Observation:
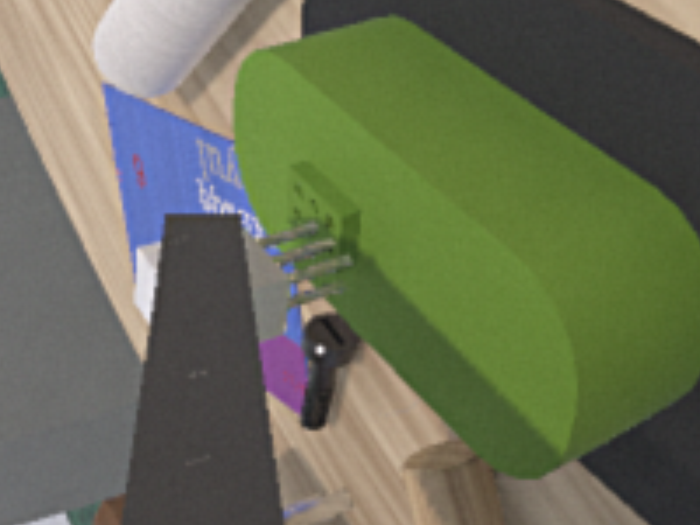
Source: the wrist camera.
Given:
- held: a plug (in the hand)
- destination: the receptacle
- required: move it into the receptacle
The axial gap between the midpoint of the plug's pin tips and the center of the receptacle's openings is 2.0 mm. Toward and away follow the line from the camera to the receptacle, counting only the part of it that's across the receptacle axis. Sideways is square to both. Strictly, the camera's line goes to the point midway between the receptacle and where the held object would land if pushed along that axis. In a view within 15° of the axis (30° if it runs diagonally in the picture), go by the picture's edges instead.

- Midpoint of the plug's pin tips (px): (329, 255)
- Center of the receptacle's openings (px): (312, 218)
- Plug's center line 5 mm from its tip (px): (291, 267)
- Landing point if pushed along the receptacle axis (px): (344, 250)
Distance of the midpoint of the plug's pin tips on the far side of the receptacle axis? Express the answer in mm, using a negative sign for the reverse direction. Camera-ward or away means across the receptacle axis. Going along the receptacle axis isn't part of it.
-5.3
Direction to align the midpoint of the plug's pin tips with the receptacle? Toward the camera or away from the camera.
Away
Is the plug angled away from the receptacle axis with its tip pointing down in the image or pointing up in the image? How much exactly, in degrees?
Down, 1.4°
